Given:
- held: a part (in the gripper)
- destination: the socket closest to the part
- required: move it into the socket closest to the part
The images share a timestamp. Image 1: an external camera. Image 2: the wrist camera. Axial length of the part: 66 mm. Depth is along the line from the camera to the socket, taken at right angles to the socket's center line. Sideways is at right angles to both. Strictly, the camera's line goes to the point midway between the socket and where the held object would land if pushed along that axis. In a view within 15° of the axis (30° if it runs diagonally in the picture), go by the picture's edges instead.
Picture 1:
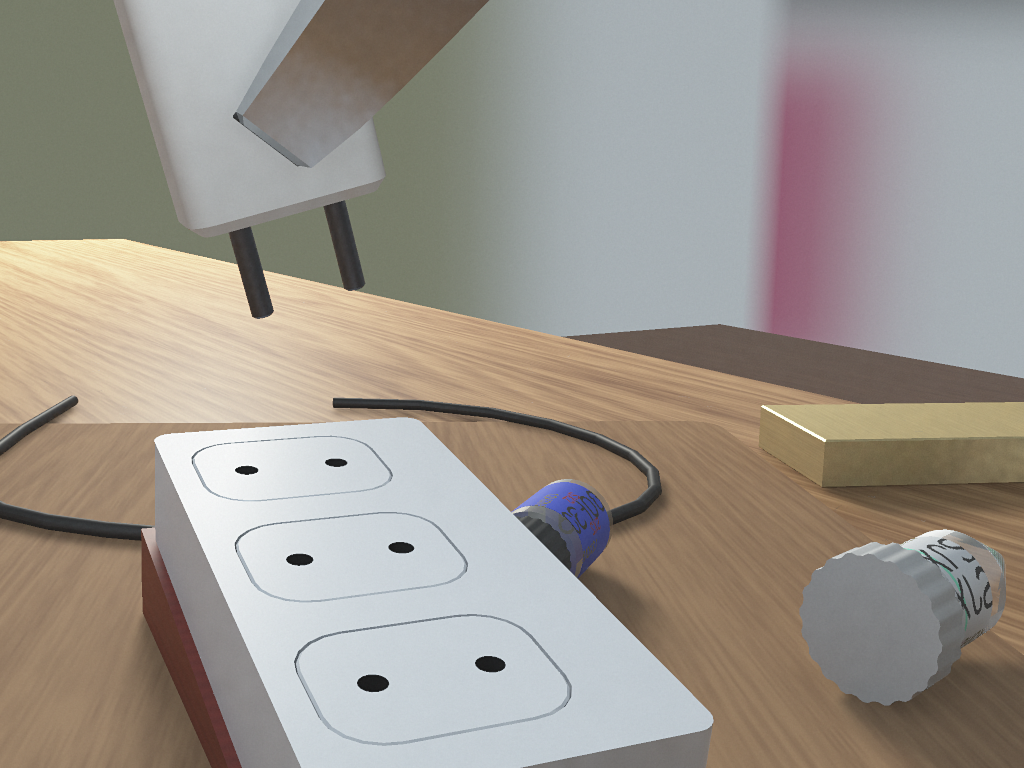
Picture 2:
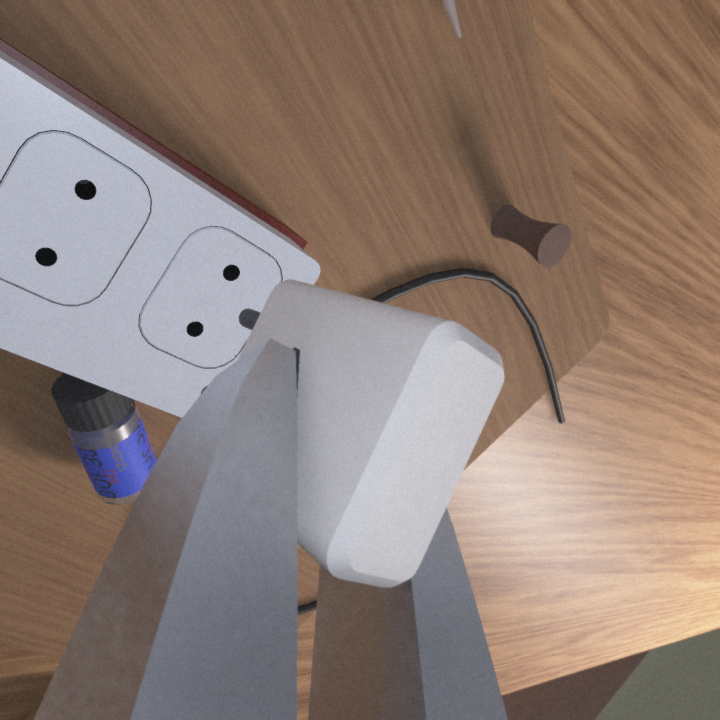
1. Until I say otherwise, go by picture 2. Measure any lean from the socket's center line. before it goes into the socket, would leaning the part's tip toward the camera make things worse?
no

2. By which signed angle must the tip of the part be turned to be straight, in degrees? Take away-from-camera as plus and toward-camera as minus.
-4°

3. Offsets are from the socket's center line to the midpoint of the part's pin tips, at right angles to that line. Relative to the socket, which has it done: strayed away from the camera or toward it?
toward

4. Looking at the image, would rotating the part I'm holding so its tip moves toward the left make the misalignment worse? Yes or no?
Yes

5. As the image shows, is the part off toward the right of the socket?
No

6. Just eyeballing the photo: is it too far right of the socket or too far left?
It's too far left.

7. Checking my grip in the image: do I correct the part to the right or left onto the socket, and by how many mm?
Right, 3.5 mm
